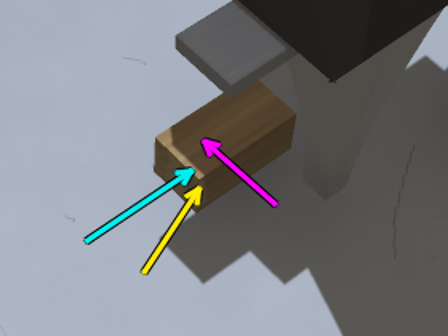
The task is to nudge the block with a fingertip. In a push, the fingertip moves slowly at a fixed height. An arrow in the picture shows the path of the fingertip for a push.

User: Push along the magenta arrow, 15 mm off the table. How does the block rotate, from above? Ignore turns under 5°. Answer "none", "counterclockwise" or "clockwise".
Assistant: clockwise
